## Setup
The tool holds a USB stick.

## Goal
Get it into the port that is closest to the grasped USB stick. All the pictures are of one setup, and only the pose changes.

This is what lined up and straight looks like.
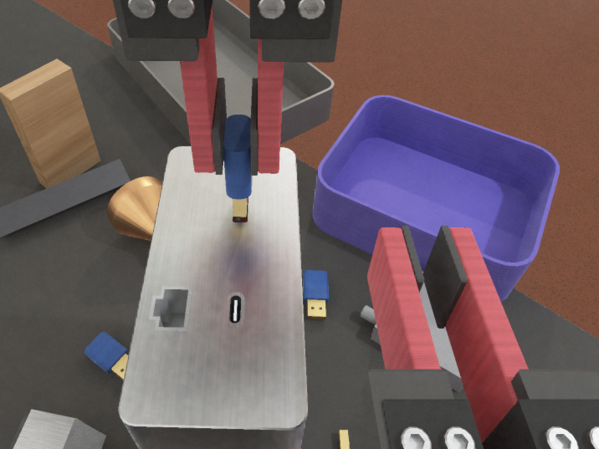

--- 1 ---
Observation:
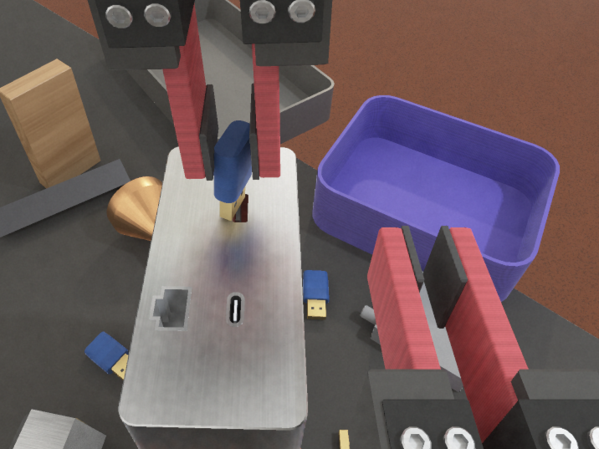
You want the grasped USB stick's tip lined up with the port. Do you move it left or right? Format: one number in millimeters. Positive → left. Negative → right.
-2.9
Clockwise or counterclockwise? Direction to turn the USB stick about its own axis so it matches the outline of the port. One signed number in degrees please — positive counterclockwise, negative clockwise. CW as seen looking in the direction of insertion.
+22
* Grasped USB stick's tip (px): (232, 206)
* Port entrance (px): (240, 207)
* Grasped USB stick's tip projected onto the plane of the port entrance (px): (232, 207)

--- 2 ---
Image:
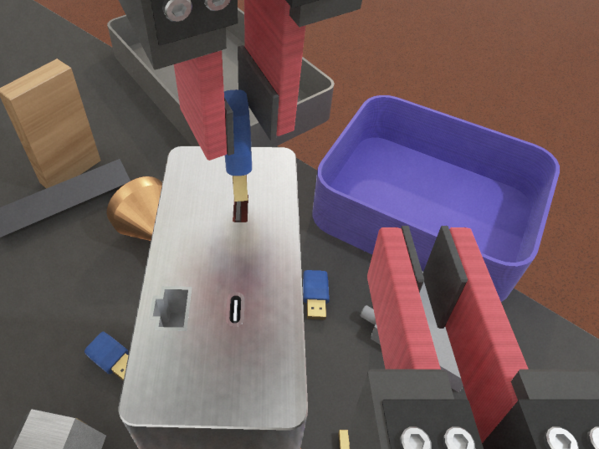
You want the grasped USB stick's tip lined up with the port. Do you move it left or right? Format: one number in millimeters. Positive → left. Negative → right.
0.0
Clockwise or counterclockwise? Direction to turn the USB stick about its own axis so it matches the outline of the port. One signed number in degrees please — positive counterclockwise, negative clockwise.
-6
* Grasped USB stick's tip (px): (240, 190)
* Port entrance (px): (240, 207)
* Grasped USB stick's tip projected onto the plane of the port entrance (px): (240, 208)
